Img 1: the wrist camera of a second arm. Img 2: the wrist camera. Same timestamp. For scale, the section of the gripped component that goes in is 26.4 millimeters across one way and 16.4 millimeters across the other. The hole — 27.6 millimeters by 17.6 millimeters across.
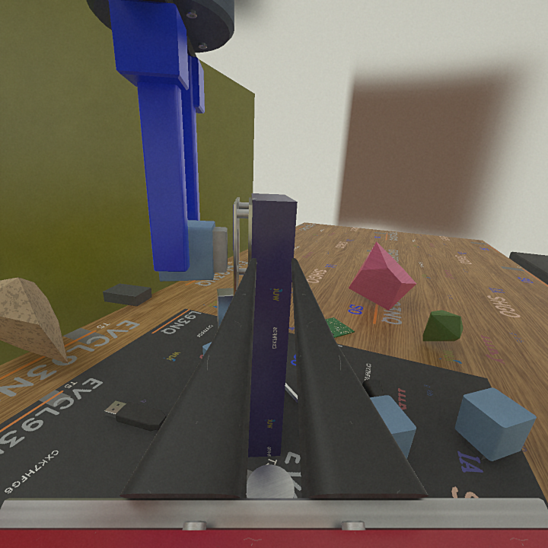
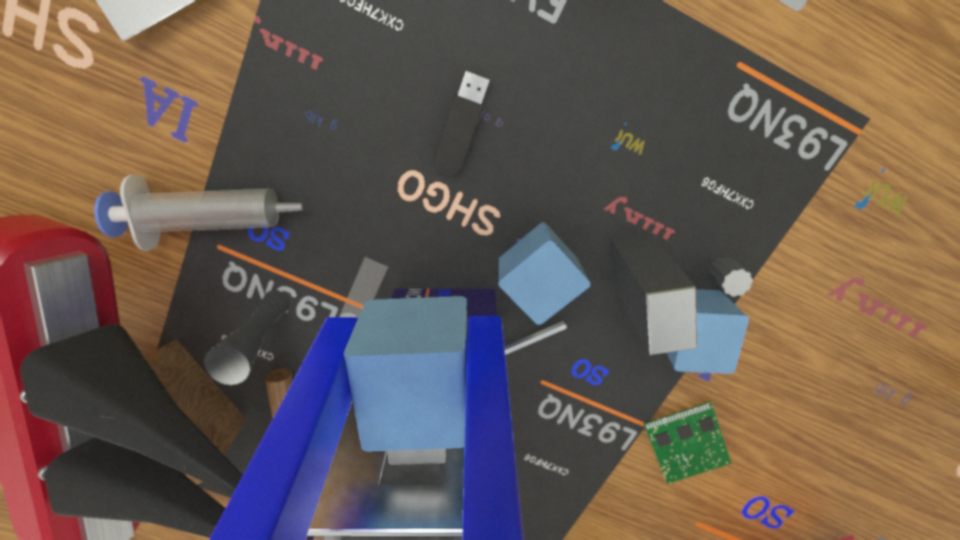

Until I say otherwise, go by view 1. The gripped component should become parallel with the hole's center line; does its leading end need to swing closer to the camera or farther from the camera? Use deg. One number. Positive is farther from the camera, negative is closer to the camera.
-2
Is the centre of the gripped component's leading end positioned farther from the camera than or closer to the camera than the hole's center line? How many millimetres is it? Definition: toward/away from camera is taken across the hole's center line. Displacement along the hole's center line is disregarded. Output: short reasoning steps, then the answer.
View 1: leading end at (227, 249), hole at (235, 248)
View 2: leading end at (421, 435), hole at (413, 452)
Let g be the gap along the axis, d the offset away from view 1's camera, and s the offset downward in view 1
s ≈ 0.7 mm
In view 1 it looks 5.1 mm out along the axis: 1.0 g - 0.04 d = 5.1
In view 2 it looks 2.7 mm across the axis (right is positive): 1.0 d - 0.1 s = 2.7
Solving: g = 5.2 mm, d = 2.8 mm
Answer: Farther, 2.8 mm
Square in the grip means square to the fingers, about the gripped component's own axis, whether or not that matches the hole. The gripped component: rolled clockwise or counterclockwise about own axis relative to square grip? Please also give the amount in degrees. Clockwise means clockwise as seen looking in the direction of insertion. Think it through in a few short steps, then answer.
Across its leading end, its midline runs from (226, 230) to (227, 268)
Square in the fingers, that would run from (226, 230) to (227, 268)
So it's rolled about 0°
Answer: 0°
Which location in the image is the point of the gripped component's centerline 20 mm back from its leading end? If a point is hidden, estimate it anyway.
(195, 249)
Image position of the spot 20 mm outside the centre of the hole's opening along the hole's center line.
(203, 247)
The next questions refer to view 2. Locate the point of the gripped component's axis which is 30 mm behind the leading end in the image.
(413, 352)
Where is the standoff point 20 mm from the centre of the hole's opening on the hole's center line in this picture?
(410, 398)
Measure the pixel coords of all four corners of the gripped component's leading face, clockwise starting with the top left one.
(401, 411), (448, 410), (444, 463), (390, 465)
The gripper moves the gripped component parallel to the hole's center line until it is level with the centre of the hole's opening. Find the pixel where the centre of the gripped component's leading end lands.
(422, 449)
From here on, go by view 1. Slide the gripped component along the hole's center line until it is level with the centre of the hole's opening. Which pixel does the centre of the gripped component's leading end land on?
(235, 249)
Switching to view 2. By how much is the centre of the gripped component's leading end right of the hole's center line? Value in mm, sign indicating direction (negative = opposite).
+2.7
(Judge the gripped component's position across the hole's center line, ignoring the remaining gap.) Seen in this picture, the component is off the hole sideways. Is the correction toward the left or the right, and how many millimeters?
Toward the left, 2.7 mm
